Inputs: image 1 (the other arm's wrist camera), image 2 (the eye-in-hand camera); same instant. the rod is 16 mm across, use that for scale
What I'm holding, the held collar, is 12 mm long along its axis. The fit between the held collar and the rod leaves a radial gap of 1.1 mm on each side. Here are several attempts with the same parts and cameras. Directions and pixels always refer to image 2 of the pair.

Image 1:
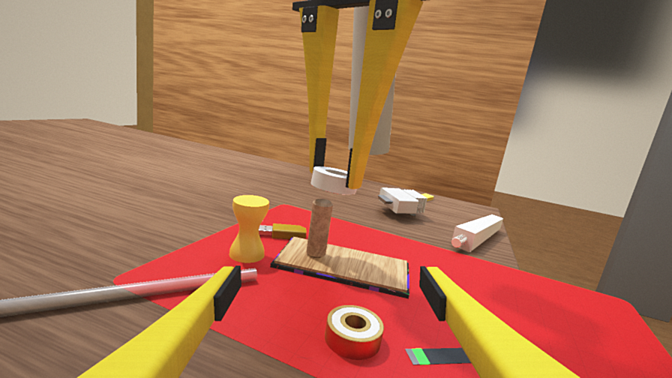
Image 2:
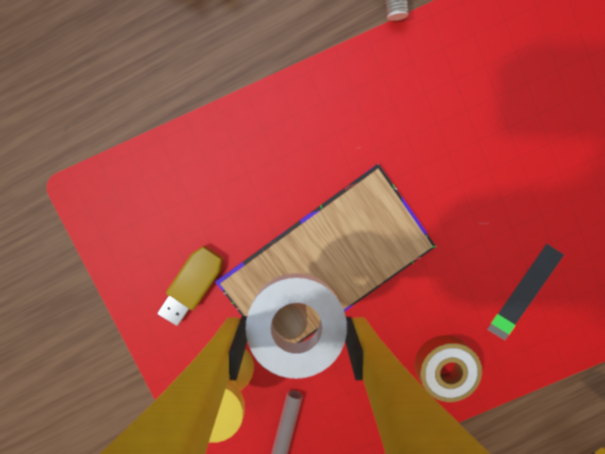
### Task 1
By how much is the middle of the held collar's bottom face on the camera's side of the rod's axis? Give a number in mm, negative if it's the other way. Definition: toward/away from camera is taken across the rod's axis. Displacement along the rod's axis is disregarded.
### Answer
6
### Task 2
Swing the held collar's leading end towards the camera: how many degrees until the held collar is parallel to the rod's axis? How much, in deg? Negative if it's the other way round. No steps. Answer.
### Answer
5
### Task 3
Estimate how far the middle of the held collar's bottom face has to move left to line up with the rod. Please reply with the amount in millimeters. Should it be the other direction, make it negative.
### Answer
3
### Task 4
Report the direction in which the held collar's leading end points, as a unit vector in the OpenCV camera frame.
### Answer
[-0.02, -0.03, 1.00]

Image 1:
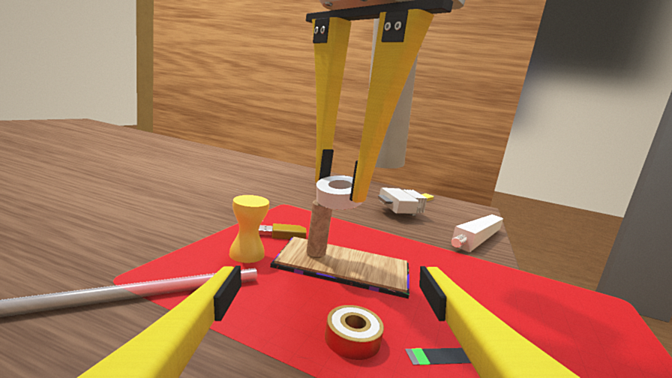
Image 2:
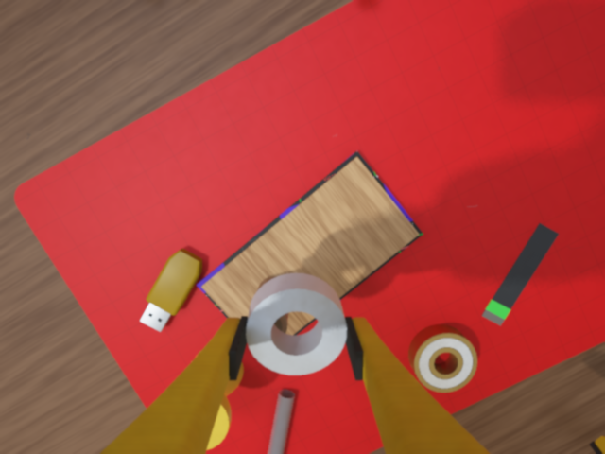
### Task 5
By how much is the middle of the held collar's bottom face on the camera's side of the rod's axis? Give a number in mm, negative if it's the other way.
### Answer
8
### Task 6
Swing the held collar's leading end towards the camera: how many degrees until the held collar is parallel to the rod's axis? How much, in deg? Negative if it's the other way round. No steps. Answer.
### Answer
-11
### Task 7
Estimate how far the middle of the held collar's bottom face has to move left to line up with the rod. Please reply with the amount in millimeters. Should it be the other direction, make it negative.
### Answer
10
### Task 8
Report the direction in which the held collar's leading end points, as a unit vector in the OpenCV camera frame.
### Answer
[-0.04, -0.34, 0.94]

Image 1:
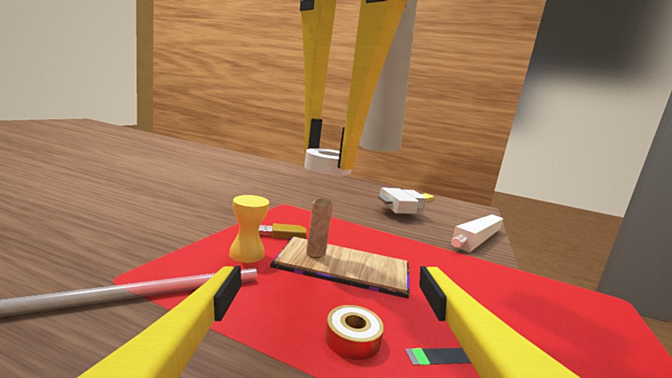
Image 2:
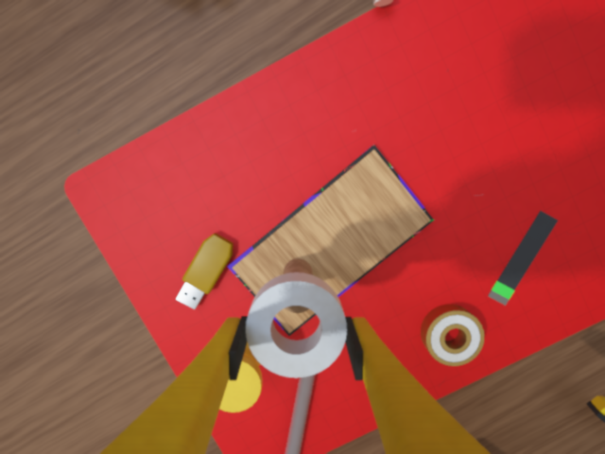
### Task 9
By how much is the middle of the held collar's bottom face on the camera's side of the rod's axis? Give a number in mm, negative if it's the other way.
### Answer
0
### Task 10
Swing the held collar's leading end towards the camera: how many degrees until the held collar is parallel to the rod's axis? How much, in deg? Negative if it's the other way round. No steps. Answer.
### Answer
0
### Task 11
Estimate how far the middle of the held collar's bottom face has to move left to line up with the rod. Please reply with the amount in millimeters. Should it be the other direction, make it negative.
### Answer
0
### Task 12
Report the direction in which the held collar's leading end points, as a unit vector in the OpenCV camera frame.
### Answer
[-0.01, -0.14, 0.99]

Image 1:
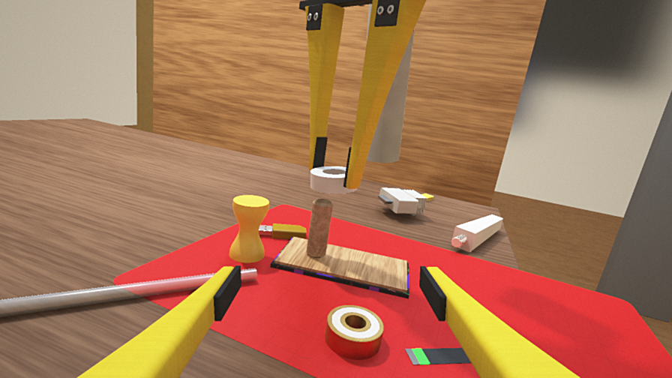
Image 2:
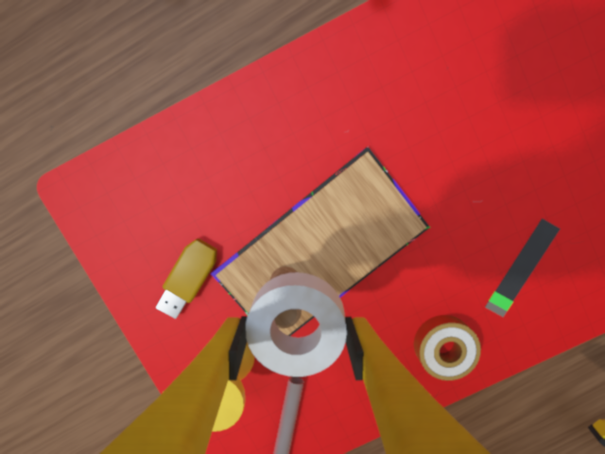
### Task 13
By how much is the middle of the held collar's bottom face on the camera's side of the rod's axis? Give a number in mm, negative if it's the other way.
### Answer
4
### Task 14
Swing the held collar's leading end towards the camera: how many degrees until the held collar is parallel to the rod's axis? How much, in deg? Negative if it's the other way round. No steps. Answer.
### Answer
-6
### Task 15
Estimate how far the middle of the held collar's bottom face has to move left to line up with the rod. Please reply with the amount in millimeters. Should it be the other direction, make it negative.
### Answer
6
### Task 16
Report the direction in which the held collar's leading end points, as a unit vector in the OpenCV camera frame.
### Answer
[0.05, -0.26, 0.97]

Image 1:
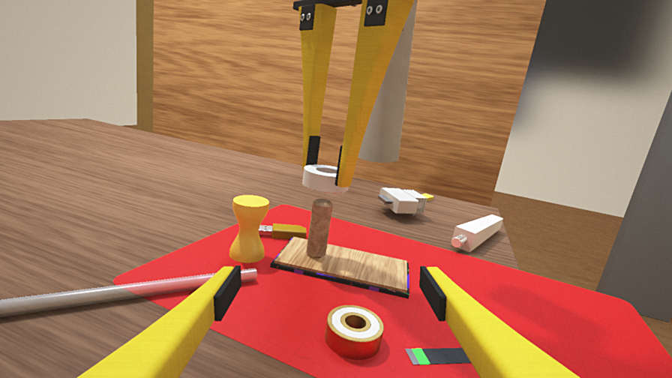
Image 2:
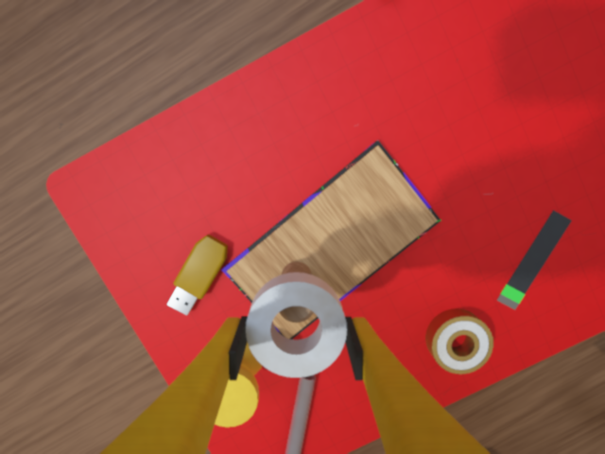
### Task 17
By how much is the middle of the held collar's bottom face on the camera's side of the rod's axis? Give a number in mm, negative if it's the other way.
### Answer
0
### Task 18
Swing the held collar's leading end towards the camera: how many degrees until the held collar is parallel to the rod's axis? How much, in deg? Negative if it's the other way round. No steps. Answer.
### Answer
0
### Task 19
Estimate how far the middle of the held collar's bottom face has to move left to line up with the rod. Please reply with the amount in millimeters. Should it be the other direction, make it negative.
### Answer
0
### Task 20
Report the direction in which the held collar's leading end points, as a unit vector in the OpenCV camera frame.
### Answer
[-0.01, -0.16, 0.99]
